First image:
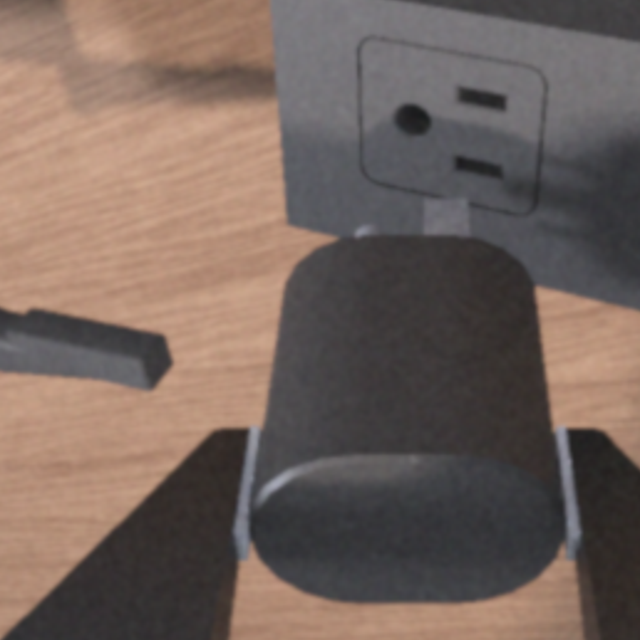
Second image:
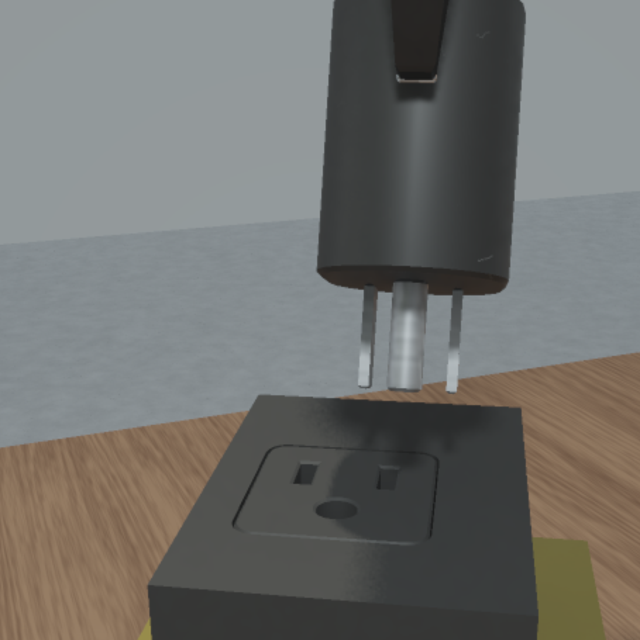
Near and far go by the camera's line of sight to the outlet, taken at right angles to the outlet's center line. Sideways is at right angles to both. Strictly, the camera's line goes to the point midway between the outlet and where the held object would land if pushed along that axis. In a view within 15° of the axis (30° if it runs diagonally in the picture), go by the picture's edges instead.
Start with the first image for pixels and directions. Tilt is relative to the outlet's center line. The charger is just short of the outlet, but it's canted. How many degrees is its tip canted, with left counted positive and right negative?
+19°

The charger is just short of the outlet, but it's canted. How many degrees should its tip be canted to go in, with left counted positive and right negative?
-19°

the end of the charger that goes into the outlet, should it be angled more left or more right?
right

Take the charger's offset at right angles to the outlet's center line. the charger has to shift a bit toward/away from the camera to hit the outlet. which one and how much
toward, 8.4 mm
